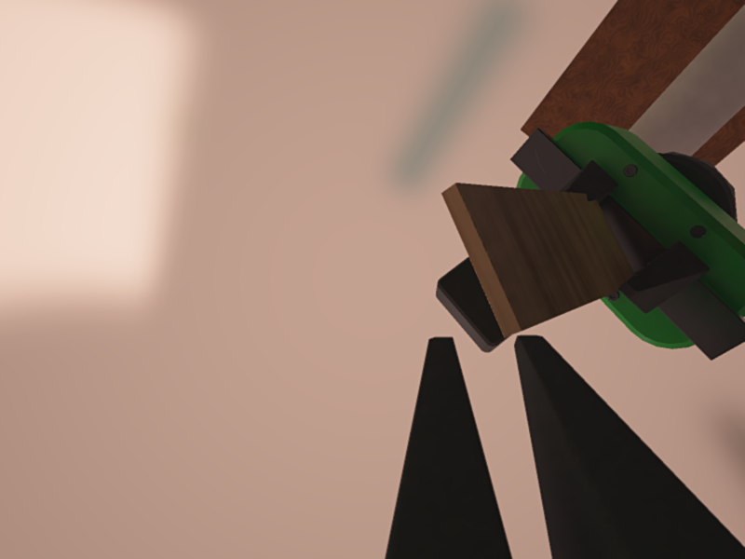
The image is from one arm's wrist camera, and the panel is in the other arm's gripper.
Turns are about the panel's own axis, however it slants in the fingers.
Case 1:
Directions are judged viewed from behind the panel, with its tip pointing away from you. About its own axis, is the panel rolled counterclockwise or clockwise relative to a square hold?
counterclockwise
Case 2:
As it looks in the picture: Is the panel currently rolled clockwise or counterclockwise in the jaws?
clockwise
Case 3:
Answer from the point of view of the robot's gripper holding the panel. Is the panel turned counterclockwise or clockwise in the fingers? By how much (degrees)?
counterclockwise, 16 deg
